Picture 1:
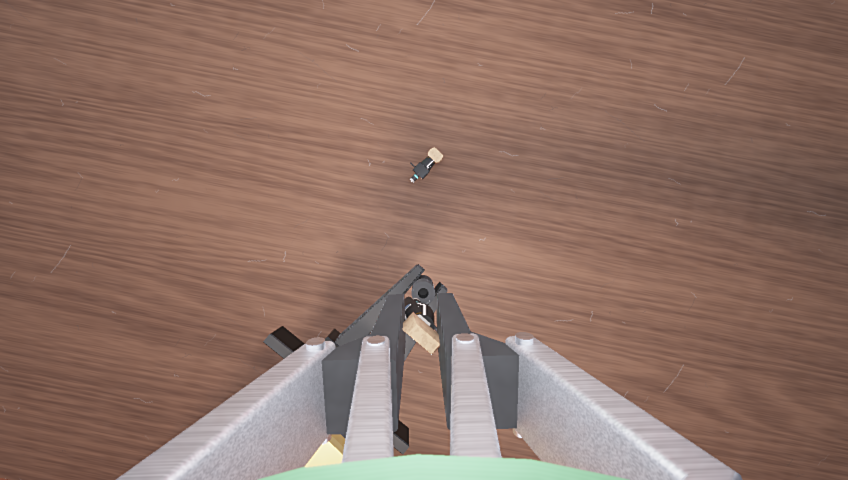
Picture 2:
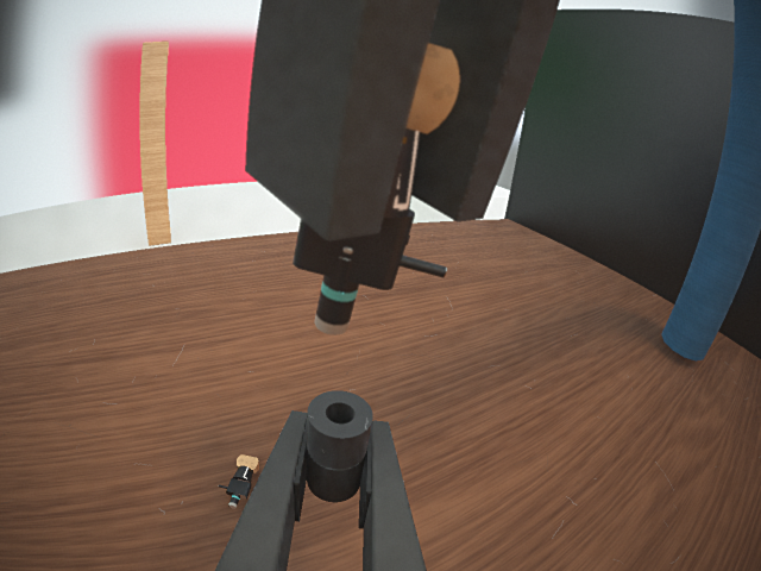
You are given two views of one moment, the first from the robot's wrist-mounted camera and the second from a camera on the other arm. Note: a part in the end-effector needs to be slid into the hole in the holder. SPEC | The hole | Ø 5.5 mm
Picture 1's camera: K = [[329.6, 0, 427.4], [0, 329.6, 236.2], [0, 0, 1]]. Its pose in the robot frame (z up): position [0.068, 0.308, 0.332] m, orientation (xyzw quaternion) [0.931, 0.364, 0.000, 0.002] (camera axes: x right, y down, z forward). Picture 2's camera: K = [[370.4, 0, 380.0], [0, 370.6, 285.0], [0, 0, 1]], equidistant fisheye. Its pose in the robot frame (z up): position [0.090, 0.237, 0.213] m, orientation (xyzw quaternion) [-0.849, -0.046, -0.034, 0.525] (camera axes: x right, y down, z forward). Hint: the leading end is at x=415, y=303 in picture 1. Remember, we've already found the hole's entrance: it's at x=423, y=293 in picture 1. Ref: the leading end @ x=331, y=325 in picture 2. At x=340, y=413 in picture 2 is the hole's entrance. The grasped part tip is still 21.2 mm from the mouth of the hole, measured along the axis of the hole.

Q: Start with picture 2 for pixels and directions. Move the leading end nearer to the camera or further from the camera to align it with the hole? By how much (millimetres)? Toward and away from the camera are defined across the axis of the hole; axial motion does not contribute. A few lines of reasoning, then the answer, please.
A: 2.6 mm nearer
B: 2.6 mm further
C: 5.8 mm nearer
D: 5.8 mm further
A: Leading end at x=331, y=325, hole at x=340, y=413
Gap along the axis ≈ 21.2 mm
Pushed straight in, it lands at x=324, y=421
Its miss has a component of 10.4 px nearer to the camera
Scale that way ≈ 3.96 px/mm
Offset = 10.4 / 3.96 = 2.6 mm
Final answer: B

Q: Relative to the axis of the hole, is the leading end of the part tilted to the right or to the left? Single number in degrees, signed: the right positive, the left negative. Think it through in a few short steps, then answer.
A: Leading end at x=331, y=325
10 mm back along its center line: x=345, y=264
If it were straight, that would be at x=336, y=262
The difference has a component of 8.7 px to the right
At about 7.47 px/mm, that's 8.7 / 7.47 = 1.2 mm
Its back end leans asin(1.2 / 10) = 7° that way, so its leading end points to the left
Final answer: -7

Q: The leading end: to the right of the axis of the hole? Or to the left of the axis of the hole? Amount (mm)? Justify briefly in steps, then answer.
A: Leading end at x=331, y=325, hole at x=340, y=413
Gap along the axis ≈ 21.2 mm
Pushed straight in, it lands at x=324, y=421
Its miss has a component of 15.4 px to the left
Scale that way ≈ 5.47 px/mm
Offset = 15.4 / 5.47 = 2.8 mm
Final answer: left, 2.8 mm
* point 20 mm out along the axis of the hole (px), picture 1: x=423, y=301
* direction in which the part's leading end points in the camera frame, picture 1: [-0.11, -0.10, 0.99]
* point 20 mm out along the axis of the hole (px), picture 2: x=350, y=324
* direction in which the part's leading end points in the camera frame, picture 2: [-0.25, 0.86, 0.43]
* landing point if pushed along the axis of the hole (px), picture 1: x=415, y=293
